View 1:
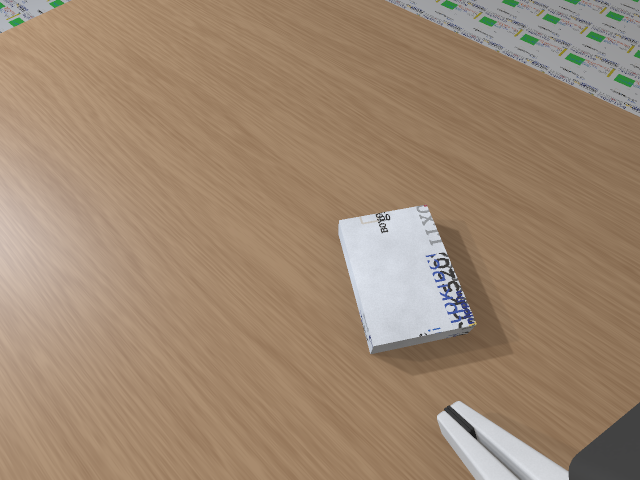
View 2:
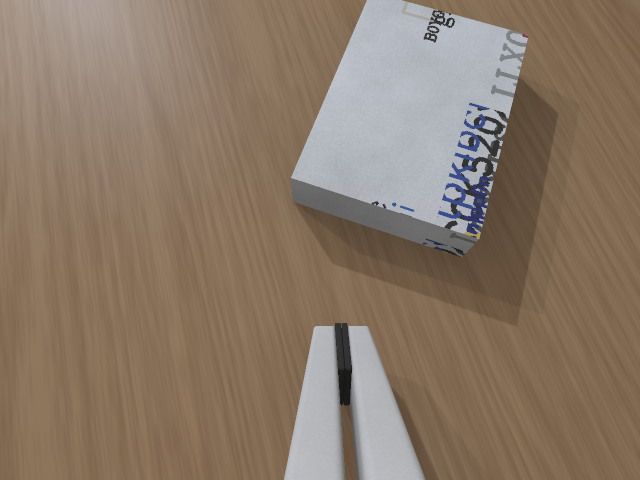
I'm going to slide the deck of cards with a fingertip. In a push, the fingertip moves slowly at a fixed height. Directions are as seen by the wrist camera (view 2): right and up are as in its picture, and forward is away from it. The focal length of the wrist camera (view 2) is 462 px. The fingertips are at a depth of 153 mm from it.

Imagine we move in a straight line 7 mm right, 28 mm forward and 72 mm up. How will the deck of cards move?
It slides, and turns clockwise by about 15° (seen from above).

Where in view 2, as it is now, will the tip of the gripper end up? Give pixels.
(355, 141)

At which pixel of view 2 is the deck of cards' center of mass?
(413, 116)
